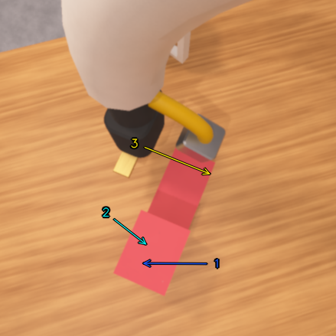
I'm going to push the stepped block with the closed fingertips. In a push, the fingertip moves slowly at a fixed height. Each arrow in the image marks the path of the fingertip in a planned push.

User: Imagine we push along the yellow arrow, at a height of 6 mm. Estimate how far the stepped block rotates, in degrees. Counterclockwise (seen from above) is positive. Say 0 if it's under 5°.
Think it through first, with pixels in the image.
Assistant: The push goes from (144, 147) to (209, 173).
In the image, it goes mostly right.
The center of mass is at (159, 238).
The push's line passes above the center of mass.
Pushing right, above the center of mass, turns it clockwise.
Answer: -26
